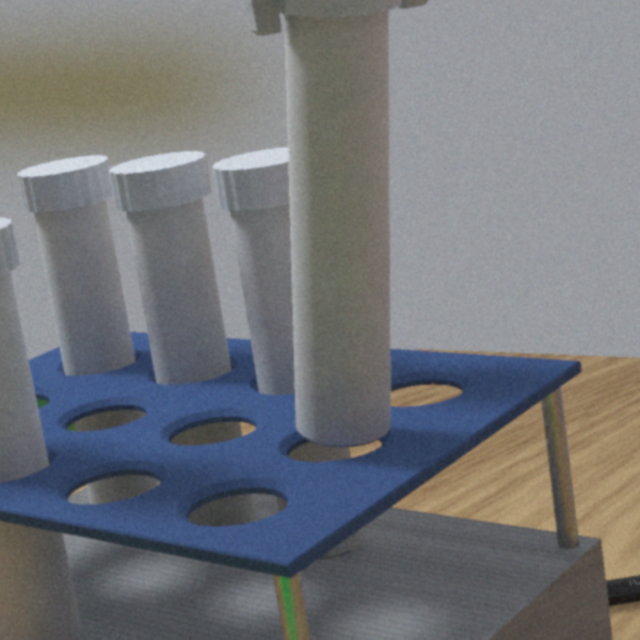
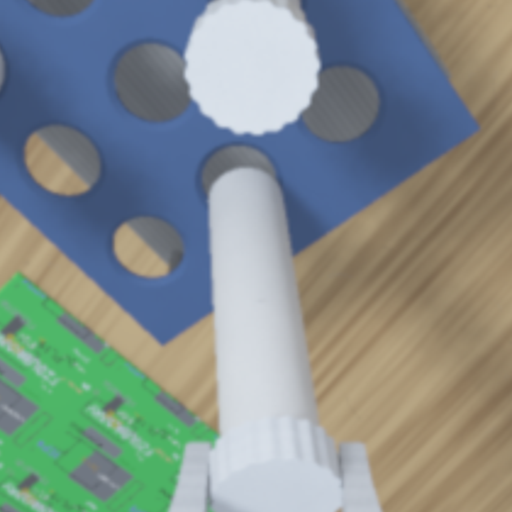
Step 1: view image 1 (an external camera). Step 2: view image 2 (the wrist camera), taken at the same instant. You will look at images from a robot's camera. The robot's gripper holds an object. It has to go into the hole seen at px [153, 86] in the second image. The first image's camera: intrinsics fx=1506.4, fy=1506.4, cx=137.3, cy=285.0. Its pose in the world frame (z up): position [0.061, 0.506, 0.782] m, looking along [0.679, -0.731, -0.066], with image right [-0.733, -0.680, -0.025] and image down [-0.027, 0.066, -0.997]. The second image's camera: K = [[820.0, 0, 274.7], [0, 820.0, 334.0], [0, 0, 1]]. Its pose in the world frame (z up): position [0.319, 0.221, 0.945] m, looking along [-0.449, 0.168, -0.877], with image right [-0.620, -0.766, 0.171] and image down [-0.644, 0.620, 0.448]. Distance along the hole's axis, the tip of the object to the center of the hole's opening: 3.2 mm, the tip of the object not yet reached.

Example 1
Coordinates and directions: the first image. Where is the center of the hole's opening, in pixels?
(211, 426)
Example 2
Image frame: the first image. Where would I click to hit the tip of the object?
(343, 428)
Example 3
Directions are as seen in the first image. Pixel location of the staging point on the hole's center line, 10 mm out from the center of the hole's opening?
(204, 385)
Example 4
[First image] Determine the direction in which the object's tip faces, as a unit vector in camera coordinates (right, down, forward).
[0.06, 0.94, 0.35]
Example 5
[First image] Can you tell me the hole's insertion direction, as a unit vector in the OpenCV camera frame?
[0.17, 0.96, 0.22]
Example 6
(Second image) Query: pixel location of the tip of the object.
(245, 197)
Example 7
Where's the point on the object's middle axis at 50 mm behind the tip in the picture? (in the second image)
(258, 319)
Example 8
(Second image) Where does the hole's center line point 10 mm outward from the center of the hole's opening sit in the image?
(148, 99)
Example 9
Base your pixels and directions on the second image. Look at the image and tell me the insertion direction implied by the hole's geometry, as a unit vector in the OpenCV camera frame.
[0.00, -0.57, 0.82]
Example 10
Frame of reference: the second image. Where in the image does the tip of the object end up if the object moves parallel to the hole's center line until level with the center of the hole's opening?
(245, 192)
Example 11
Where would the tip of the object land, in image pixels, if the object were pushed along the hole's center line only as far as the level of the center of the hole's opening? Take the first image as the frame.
(345, 442)
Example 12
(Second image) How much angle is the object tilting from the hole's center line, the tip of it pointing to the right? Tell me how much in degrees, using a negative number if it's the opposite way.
-7
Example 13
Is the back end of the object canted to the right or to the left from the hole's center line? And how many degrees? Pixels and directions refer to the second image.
Right, 7°
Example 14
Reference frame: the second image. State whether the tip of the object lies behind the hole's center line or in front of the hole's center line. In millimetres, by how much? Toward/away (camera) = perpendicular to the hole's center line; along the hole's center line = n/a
Behind, 24 mm
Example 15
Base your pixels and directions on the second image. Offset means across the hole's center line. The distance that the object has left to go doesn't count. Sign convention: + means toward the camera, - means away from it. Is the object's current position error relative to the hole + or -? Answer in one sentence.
The error is -.
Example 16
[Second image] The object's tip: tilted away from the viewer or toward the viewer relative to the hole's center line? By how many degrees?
Toward, 7°
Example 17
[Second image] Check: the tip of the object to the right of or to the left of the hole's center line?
Right
